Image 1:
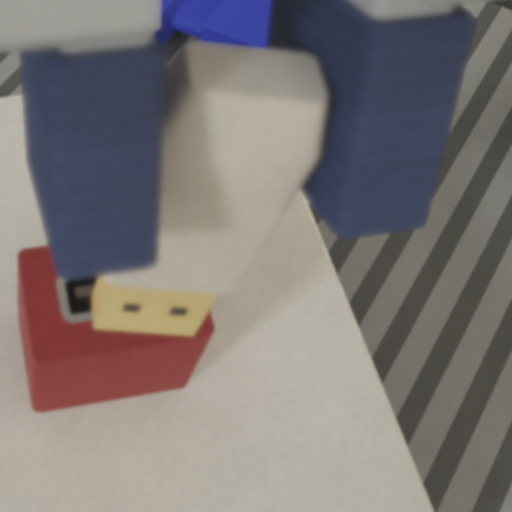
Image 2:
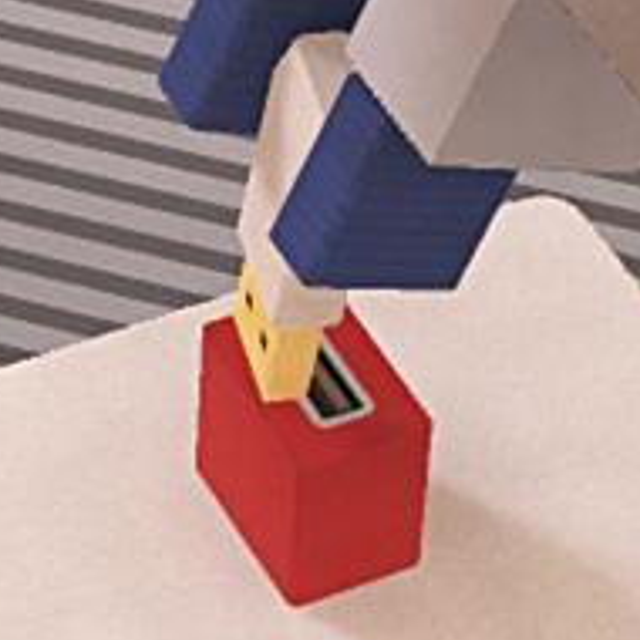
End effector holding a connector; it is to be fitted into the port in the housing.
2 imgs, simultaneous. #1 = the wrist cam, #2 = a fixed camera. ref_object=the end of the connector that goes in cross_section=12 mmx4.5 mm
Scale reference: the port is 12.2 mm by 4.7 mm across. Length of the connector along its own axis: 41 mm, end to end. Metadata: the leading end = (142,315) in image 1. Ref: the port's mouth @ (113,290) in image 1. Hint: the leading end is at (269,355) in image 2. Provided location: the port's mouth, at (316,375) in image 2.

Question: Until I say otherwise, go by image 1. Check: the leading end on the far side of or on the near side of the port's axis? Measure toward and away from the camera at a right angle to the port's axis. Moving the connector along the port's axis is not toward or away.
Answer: near side
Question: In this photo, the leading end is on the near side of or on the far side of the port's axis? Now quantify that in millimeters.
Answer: near side, 5.1 mm
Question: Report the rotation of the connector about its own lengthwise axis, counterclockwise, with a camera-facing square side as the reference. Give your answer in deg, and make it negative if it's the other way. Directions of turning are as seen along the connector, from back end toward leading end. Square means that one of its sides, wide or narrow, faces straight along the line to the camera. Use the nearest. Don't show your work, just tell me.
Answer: 26
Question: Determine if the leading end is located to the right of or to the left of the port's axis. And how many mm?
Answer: right, 4.1 mm
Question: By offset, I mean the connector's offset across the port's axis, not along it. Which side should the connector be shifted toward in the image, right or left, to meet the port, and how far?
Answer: Left, 4.1 mm
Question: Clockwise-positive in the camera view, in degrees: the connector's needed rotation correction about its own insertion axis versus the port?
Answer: -11°
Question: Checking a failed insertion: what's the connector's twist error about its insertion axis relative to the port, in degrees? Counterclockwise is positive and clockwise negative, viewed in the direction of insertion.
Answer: -11°
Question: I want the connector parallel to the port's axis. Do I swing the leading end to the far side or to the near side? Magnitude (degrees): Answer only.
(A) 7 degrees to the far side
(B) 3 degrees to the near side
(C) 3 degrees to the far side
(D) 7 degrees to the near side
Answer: A
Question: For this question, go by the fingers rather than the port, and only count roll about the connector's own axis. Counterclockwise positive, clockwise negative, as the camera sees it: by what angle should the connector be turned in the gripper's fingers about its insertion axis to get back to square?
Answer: 11°
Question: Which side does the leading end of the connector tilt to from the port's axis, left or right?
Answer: left
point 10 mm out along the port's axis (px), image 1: (121,255)
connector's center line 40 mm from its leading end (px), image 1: (252,78)
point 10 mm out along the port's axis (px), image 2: (321,304)
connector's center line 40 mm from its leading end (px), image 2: (336,81)
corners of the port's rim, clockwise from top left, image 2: (268,343), (309,330), (364,407), (323,421)
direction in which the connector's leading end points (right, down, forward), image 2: [-0.16, 0.67, 0.73]
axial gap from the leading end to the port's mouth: 6.7 mm
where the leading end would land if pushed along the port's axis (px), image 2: (266,403)
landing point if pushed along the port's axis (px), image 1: (135,337)
